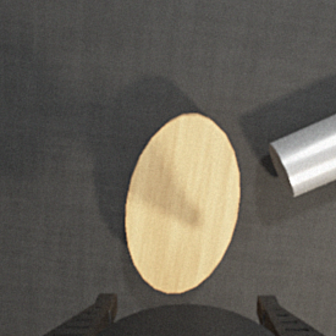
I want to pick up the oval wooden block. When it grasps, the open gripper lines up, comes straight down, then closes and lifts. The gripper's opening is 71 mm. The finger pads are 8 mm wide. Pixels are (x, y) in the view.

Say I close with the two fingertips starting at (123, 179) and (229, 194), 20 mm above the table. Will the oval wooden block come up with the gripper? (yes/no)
no
